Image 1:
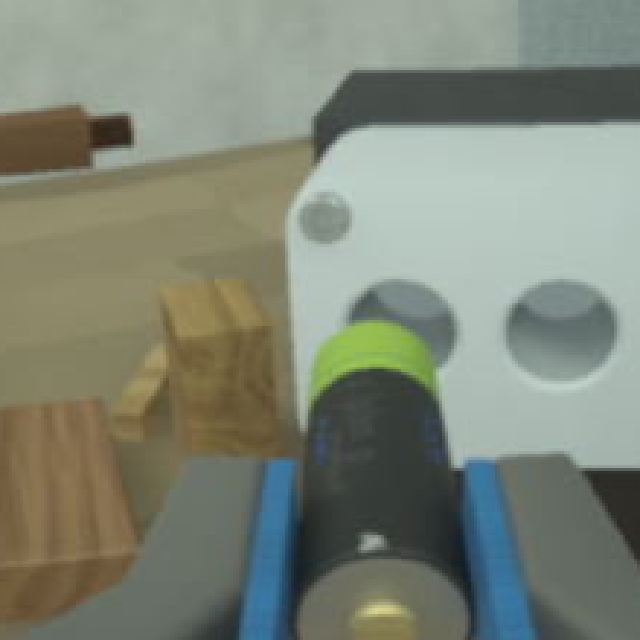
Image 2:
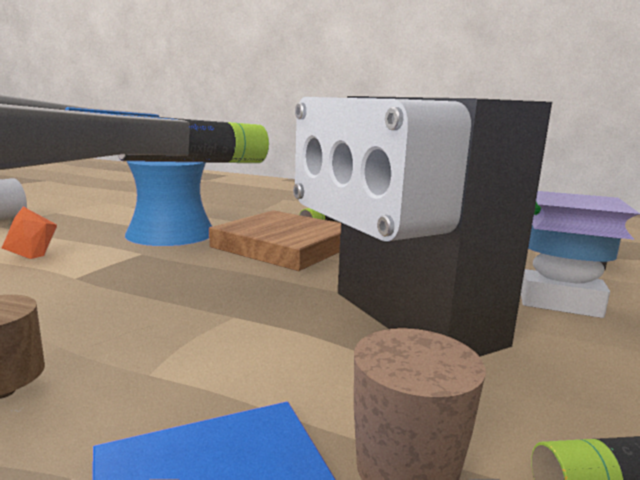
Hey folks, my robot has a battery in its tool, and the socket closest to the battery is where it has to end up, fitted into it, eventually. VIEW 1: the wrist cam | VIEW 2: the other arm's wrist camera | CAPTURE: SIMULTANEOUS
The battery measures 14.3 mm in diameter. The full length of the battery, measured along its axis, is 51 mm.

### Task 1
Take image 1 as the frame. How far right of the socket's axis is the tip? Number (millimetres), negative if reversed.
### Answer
-1.6
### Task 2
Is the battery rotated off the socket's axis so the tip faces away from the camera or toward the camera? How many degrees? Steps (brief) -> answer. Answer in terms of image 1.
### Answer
If it were straight, the battery would be seen about 29° from end-on
It's seen about 23° from end-on
Its tail end leans 29 - 23 = 6° toward the camera, so its tip points away from the camera
Answer: 6° away
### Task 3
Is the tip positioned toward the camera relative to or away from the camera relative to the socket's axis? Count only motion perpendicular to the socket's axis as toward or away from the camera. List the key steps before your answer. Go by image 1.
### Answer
Image 1: tip at (373, 377), socket at (400, 336)
Image 2: tip at (259, 144), socket at (312, 156)
Let g be the gap along the axis, d the offset away from image 1's camera, and s the offset to the right in image 1
s ≈ -1.6 mm
In image 1 it looks 5.5 mm out along the axis: 0.44 g + 0.9 d + 0.01 s = 5.5
In image 2 it looks 19.4 mm out along the axis: 0.88 g + 0.2 d - 0.43 s = 19.4
Solving: g = 22.4 mm, d = -4.8 mm
Answer: toward
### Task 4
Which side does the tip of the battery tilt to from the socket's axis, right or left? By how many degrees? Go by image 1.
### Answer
8° left
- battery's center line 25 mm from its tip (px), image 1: (377, 477)
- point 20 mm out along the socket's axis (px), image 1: (378, 406)
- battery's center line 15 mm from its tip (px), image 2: (223, 142)
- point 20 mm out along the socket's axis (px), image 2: (265, 158)
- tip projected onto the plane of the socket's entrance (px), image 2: (312, 143)
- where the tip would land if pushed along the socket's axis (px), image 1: (398, 301)
